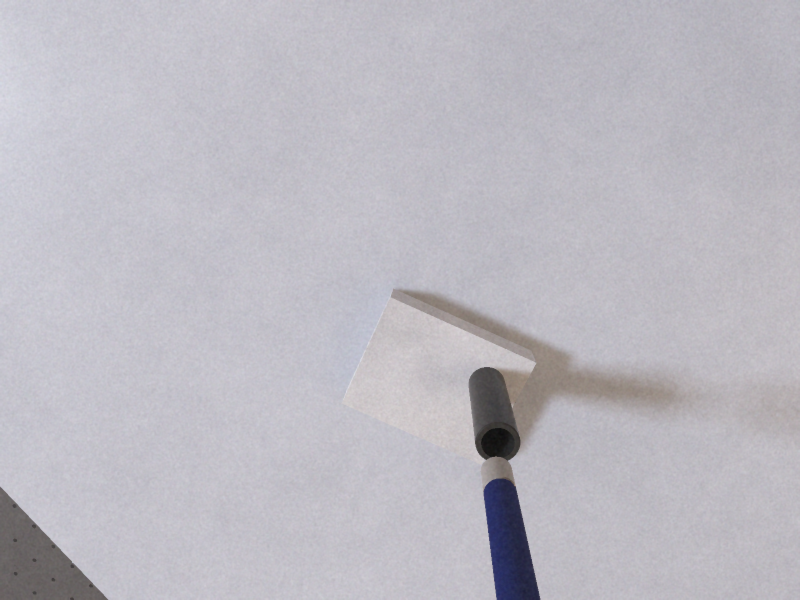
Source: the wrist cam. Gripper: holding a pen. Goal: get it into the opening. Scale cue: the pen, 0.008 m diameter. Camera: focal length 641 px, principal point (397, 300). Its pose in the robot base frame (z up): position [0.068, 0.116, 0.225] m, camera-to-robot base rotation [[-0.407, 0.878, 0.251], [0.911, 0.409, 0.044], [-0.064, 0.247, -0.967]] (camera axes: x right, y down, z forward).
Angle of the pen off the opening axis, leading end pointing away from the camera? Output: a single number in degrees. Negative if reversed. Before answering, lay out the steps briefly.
If it were straight, the pen would be seen about 29° from end-on
It's seen about 29° from end-on
Its back end leans 29 - 29 = 0°
=> 0

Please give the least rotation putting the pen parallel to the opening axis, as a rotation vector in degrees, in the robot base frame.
[0, 0, 0]

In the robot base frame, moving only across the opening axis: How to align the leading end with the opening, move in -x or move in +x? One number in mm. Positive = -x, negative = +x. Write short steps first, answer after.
Move right ≈ 1.7 mm, along [-0.58, 0.82, 0.00]
Move away from the camera ≈ 1.6 mm, along [0.82, 0.58, 0.00]
x: 1.7 × -0.58 + 1.6 × 0.82 = 0.3 mm
=> -0.3

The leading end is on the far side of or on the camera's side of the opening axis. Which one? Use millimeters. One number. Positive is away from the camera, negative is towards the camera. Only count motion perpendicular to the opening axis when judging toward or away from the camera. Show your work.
Leading end at (496, 468), opening at (497, 443)
Gap along the axis ≈ 16.8 mm
Pushed straight in, it lands at (491, 439)
Its miss has a component of 5.2 px towards the camera
Scale that way ≈ 3.25 px/mm
Offset = 5.2 / 3.25 = 1.6 mm
=> -1.6

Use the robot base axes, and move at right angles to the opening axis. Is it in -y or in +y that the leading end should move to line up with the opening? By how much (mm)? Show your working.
Move right ≈ 1.7 mm, along [-0.58, 0.82, 0.00]
Move away from the camera ≈ 1.6 mm, along [0.82, 0.58, 0.00]
y: 1.7 × 0.82 + 1.6 × 0.58 = 2.3 mm
=> 2.3 mm +y
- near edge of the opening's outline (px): (495, 428)
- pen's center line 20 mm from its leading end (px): (503, 513)
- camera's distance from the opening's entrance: 18.8 cm
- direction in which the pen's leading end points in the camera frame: [0.06, -0.25, 0.97]
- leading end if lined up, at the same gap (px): (503, 473)
